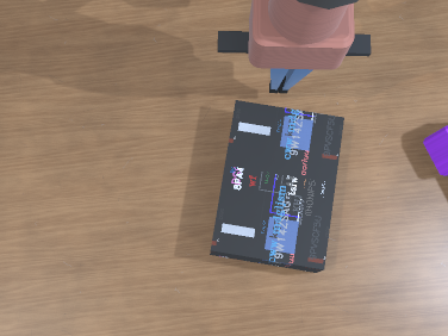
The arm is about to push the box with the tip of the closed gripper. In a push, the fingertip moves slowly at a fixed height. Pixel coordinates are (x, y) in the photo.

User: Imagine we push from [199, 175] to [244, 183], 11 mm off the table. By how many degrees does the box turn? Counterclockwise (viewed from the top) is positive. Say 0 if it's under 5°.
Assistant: 0
